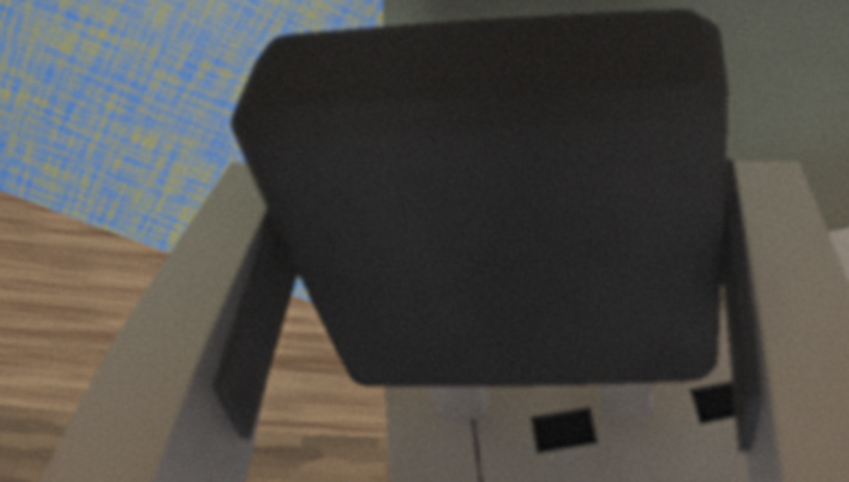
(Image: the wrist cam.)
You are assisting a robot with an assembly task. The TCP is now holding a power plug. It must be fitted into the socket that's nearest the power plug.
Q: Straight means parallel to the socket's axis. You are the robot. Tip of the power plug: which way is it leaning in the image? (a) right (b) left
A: a
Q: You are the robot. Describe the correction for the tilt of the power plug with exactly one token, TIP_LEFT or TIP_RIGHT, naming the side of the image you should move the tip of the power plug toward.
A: TIP_LEFT
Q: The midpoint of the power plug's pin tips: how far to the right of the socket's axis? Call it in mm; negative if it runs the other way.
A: -13.0
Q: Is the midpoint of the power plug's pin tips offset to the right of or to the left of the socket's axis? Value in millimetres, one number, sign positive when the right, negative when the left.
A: -13.0
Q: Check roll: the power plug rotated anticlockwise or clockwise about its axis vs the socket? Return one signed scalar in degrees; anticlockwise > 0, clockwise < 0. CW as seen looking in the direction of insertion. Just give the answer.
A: -11.1
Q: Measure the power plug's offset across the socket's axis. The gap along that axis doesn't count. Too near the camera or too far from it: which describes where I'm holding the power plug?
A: Too far from it.
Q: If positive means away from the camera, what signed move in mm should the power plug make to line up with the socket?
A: -1.7 mm
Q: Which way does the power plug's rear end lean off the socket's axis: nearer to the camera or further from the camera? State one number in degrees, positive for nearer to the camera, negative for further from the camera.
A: +1.7
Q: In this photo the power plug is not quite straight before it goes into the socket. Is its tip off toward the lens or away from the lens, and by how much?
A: Away from the lens, 1.7°
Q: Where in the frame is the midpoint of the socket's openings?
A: [644, 415]
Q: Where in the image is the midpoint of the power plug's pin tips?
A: [546, 407]
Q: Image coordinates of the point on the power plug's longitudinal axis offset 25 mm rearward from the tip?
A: [520, 295]
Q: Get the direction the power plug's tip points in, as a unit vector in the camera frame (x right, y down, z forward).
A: [0.06, 0.69, 0.72]
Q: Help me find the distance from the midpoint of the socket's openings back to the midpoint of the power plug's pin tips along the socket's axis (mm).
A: 1.5
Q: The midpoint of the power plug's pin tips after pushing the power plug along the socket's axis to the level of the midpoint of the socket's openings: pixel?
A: [547, 413]
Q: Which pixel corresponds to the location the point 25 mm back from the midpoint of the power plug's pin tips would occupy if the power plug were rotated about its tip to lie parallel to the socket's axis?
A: [527, 289]
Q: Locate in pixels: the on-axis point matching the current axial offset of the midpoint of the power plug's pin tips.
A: [644, 409]
